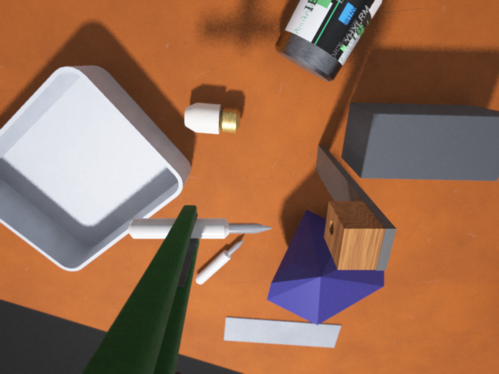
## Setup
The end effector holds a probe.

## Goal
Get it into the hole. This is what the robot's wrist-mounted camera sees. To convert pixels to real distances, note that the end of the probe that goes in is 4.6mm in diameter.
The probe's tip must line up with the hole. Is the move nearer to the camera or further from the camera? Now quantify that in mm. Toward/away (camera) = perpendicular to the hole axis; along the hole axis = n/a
0.4 mm nearer
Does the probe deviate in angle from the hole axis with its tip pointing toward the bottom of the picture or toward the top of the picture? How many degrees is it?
0.0°
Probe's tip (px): [271, 228]
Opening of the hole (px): [331, 227]
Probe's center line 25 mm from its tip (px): [215, 228]
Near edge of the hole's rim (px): [333, 227]
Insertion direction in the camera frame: [1.00, 0.00, 0.00]
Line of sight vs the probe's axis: 85.5°
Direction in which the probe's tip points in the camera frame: [1.00, 0.00, 0.00]
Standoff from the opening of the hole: 26.5 mm
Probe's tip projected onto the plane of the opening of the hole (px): [331, 228]
